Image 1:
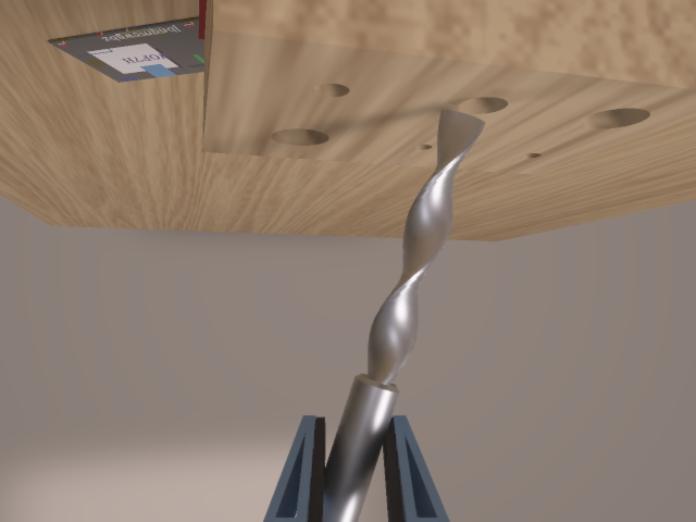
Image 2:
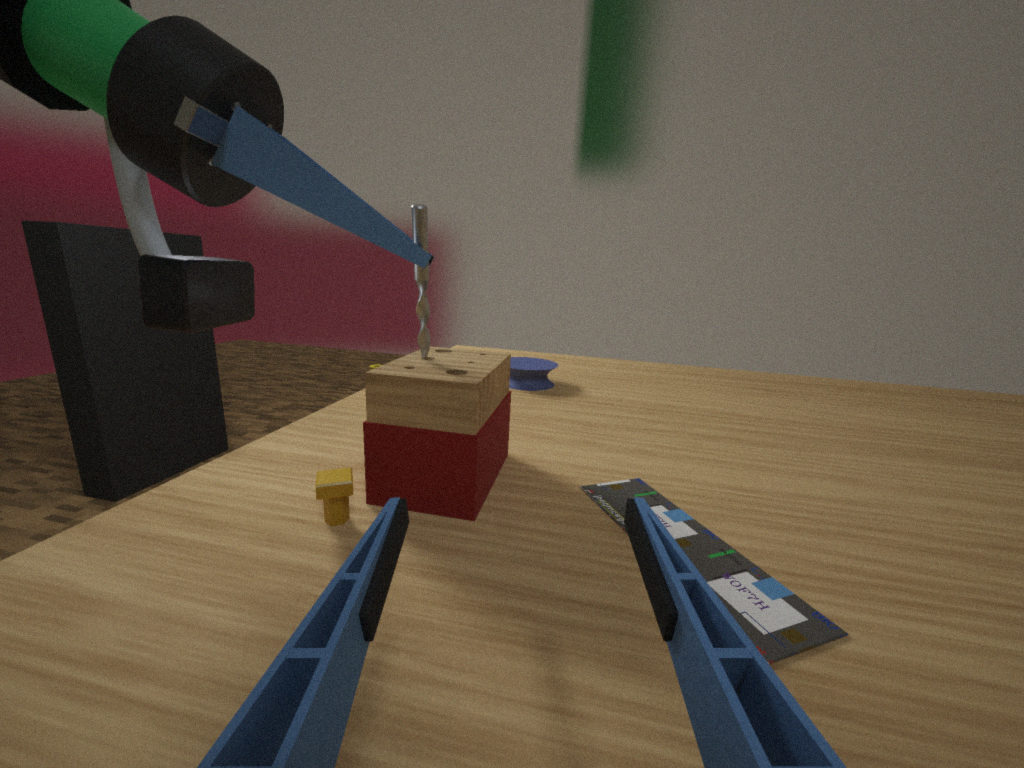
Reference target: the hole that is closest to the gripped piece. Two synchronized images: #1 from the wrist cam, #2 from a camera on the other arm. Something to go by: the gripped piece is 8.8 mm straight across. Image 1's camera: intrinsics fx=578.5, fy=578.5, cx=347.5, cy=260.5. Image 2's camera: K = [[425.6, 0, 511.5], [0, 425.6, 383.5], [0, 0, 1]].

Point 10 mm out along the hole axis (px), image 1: (483, 155)
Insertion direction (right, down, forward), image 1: [0.00, -1.00, 0.08]
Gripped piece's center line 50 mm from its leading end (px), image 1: (383, 364)
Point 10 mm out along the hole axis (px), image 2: (428, 344)

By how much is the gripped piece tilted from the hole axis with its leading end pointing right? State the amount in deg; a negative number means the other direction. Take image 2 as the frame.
+2
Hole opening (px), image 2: (428, 358)
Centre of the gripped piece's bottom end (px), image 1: (463, 116)

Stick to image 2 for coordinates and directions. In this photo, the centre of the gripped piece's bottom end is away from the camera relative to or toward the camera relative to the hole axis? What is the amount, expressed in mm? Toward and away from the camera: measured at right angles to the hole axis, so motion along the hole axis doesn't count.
Toward, 4.0 mm

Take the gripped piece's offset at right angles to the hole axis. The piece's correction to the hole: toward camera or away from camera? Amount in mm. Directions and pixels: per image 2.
Away from camera, 4.0 mm.
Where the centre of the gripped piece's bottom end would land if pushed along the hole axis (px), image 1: (463, 102)
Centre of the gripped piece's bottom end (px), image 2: (424, 355)
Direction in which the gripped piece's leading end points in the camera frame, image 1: [0.31, -0.95, 0.06]

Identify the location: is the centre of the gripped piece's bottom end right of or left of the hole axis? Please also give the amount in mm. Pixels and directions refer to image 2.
Left, 2.6 mm

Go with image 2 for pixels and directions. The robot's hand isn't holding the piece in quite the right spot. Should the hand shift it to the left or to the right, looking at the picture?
It should shift it to the right.
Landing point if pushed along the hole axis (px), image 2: (424, 359)

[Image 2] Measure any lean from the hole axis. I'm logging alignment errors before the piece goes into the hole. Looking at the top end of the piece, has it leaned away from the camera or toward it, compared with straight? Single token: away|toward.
toward

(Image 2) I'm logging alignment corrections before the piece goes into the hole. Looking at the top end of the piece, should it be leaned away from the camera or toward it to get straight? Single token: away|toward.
away
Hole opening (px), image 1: (482, 105)
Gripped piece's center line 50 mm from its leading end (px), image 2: (422, 284)

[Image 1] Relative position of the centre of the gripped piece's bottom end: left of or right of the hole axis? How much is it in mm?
Left, 3.7 mm

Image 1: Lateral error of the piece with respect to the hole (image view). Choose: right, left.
Left
